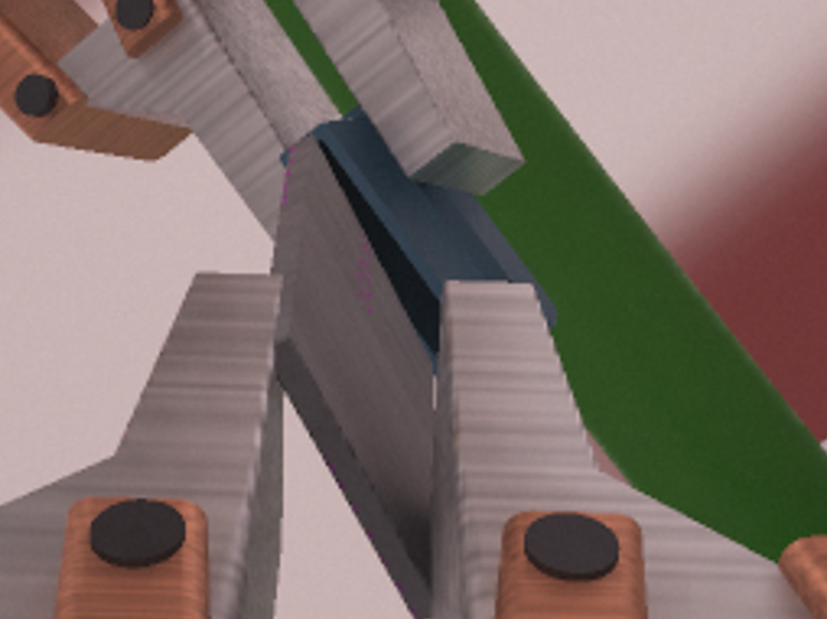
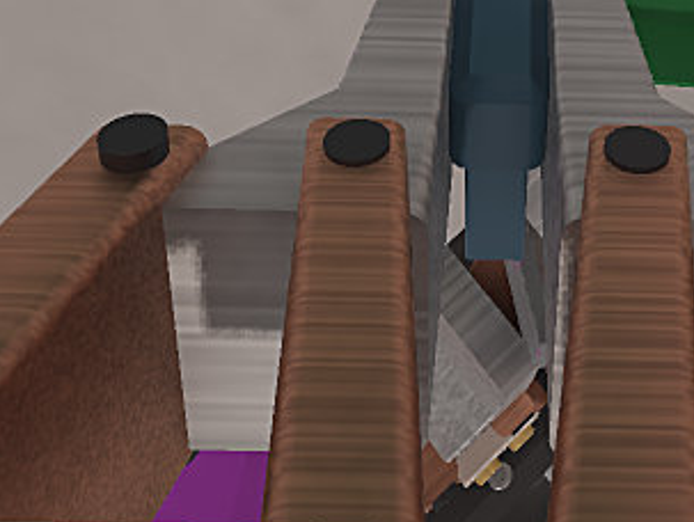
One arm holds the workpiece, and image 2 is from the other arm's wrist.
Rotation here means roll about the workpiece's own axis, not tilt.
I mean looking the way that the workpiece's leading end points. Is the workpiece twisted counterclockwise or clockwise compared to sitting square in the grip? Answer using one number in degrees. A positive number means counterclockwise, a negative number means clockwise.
+26.8
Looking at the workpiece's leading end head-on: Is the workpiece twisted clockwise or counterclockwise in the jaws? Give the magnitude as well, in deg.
clockwise, 26.8 deg
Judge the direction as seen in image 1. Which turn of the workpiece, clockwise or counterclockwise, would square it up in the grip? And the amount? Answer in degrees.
clockwise, 26.8 deg
